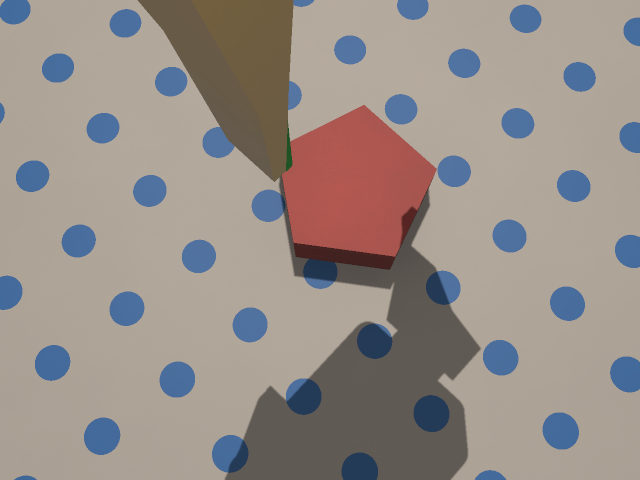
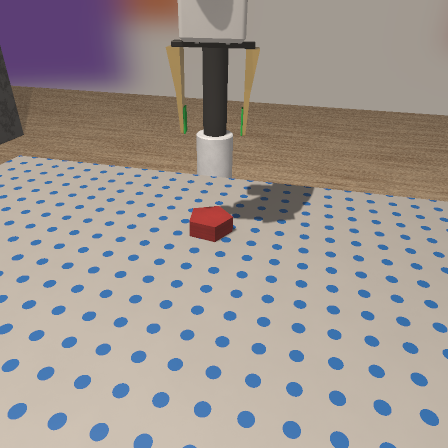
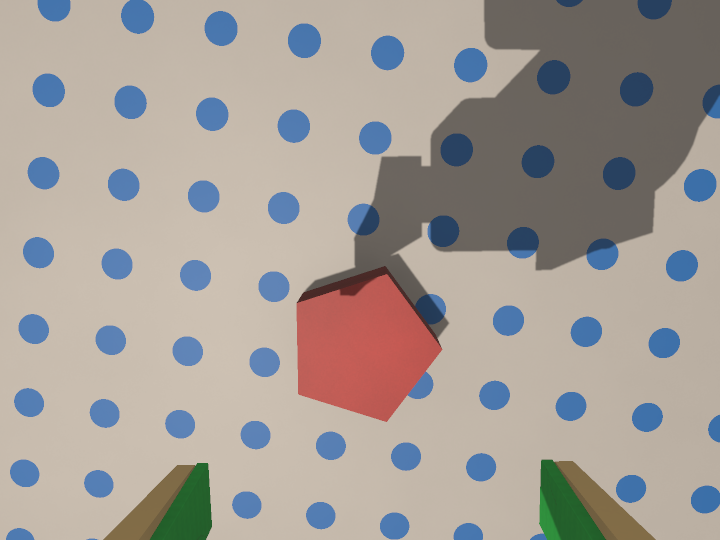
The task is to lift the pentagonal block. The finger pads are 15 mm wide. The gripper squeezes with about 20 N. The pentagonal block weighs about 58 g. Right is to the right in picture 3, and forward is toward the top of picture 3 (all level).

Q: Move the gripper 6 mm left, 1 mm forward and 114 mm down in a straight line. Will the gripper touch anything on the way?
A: No.
